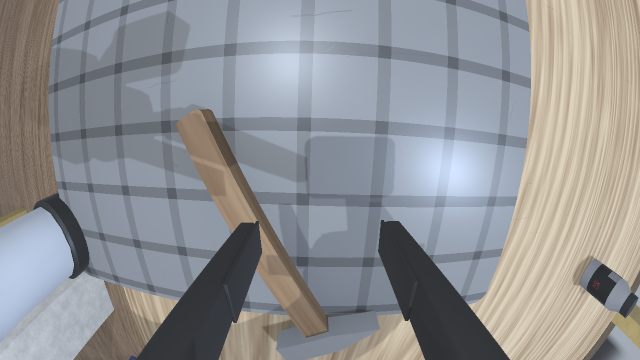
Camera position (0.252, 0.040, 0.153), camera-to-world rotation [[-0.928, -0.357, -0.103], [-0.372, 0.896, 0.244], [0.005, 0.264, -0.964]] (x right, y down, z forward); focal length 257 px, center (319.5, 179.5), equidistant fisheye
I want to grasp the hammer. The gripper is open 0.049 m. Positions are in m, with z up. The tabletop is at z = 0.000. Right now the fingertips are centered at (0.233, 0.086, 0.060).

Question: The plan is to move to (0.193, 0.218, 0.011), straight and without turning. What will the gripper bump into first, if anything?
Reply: The hammer
